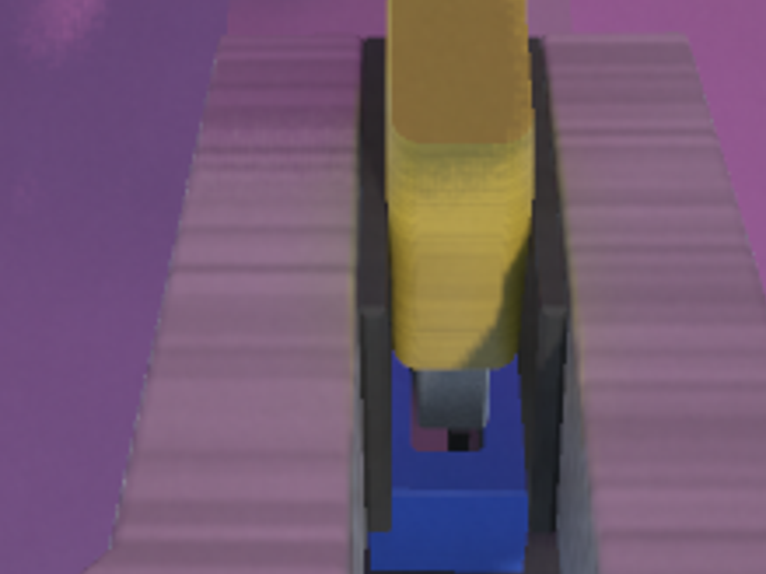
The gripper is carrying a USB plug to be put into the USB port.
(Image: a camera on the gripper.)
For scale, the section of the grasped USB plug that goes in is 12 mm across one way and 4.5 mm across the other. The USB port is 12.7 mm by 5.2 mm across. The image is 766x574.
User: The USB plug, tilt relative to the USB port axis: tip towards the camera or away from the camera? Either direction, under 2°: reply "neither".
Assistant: neither
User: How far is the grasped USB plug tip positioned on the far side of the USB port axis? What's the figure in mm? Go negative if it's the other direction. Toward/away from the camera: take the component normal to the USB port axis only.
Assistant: -2.1
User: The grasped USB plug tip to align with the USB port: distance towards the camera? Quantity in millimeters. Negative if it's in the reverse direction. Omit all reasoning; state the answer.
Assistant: -2.1
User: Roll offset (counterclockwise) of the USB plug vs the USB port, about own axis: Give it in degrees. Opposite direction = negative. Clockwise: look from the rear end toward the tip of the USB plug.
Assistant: 0
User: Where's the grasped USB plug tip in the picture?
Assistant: (450, 344)
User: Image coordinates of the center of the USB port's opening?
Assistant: (446, 365)
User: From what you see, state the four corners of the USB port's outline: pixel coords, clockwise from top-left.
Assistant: (409, 283), (479, 283), (485, 451), (410, 451)
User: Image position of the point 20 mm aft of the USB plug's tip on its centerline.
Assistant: (454, 194)
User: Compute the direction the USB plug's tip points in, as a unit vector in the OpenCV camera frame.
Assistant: [0.04, 0.66, 0.75]
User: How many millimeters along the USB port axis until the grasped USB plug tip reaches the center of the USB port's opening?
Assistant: 8.0 mm
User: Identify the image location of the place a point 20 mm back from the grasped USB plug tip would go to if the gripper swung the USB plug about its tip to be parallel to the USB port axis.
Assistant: (454, 195)
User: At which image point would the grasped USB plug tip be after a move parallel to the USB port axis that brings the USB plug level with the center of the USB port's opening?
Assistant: (449, 393)
